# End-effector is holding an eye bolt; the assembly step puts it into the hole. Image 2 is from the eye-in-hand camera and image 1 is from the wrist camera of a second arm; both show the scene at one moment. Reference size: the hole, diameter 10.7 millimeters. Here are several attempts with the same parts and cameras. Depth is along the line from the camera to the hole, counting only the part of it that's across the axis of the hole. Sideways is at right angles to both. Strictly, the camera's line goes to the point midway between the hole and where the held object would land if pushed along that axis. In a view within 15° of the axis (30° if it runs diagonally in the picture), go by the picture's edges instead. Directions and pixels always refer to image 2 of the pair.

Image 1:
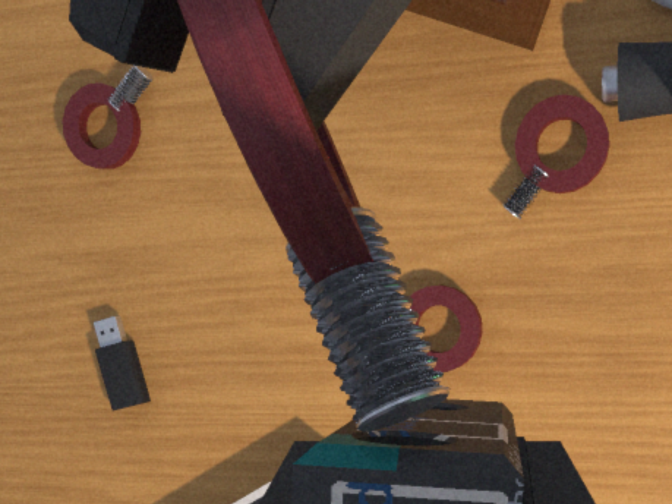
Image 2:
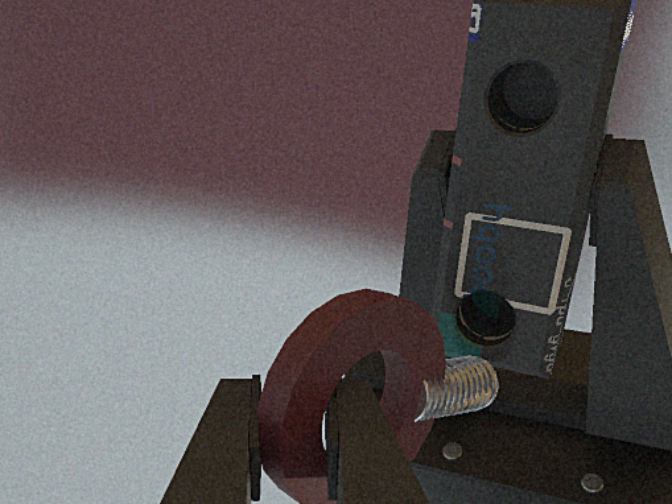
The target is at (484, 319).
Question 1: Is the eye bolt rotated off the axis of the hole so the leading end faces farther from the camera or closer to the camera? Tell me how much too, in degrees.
Farther, 5.1°
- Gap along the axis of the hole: 3.9 mm

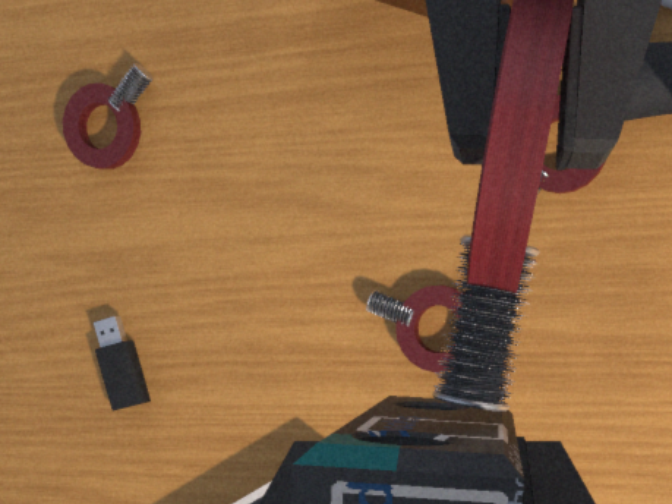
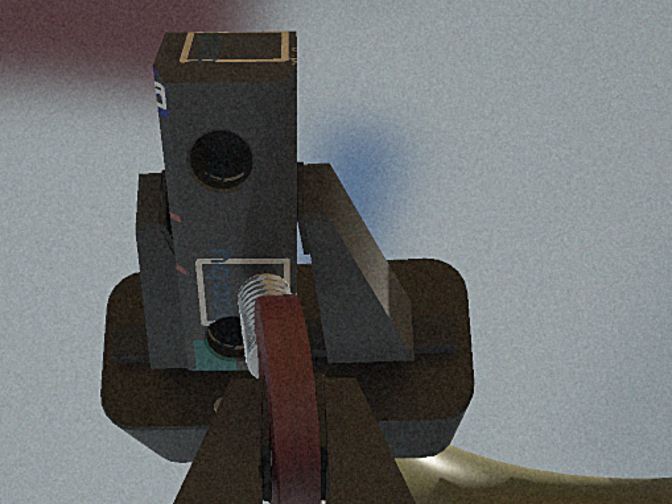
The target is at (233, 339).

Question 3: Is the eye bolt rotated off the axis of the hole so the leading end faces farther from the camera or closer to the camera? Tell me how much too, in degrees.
Farther, 0.6°

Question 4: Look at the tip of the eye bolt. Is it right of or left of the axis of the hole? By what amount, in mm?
Right, 5.3 mm
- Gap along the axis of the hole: 3.0 mm

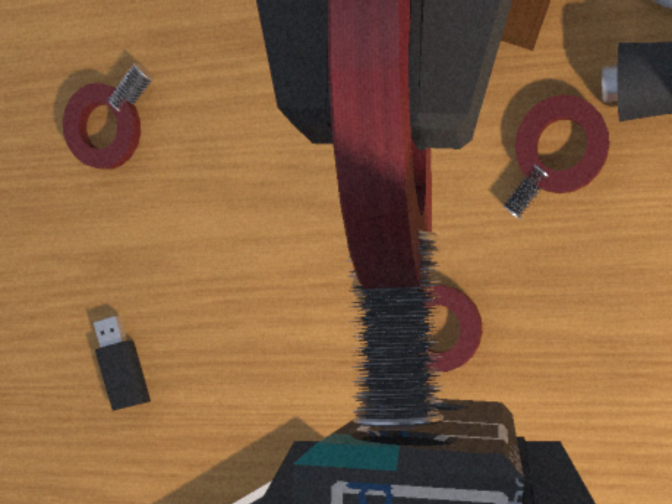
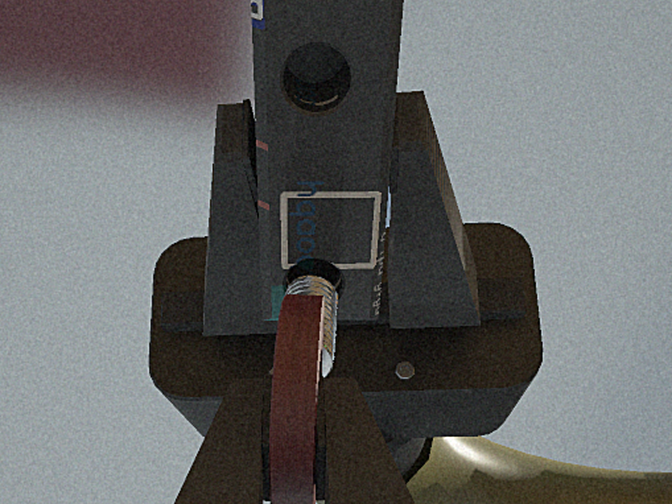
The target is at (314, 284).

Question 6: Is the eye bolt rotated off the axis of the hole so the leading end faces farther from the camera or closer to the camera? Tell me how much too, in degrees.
Farther, 0.5°

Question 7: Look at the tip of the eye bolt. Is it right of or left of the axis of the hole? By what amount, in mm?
Left, 0.6 mm
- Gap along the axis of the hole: 1.8 mm

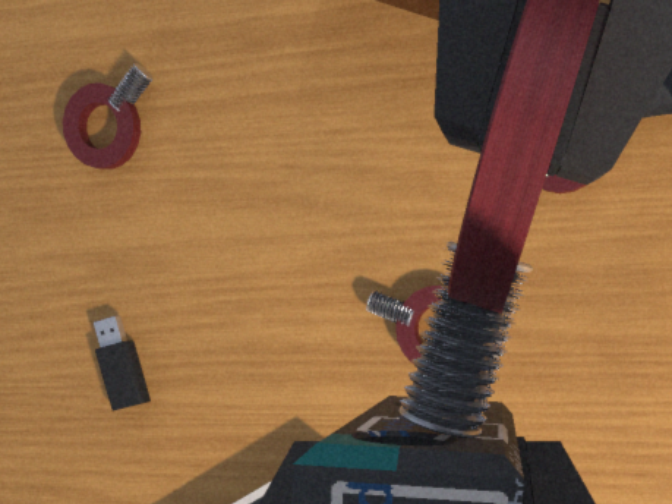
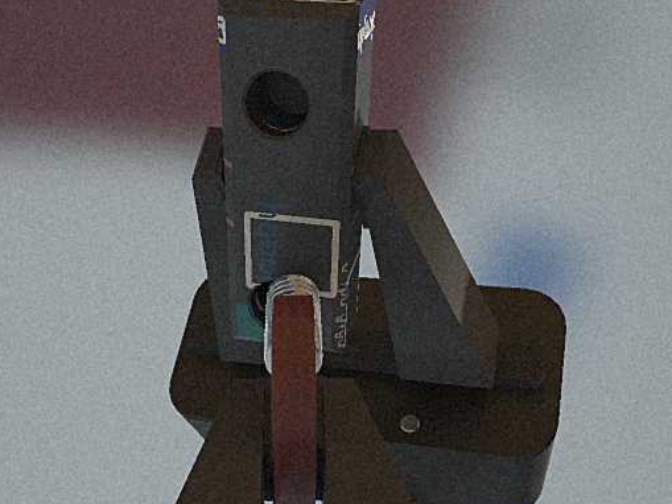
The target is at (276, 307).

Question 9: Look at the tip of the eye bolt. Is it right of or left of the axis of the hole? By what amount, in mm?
Right, 1.7 mm
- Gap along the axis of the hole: 1.3 mm

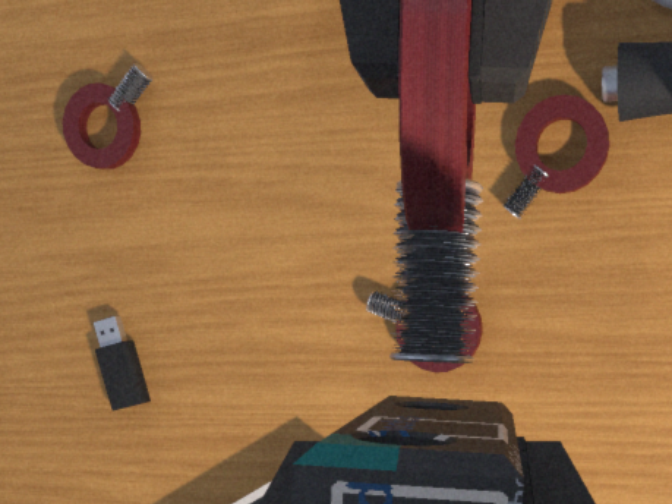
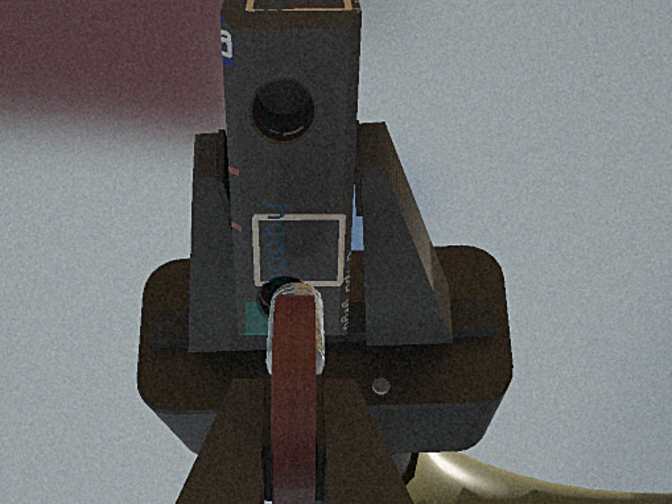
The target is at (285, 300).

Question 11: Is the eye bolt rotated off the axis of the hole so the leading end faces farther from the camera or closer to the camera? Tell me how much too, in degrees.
Farther, 1.8°

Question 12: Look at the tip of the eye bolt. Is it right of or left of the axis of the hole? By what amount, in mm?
Right, 2.1 mm
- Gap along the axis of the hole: 8.2 mm
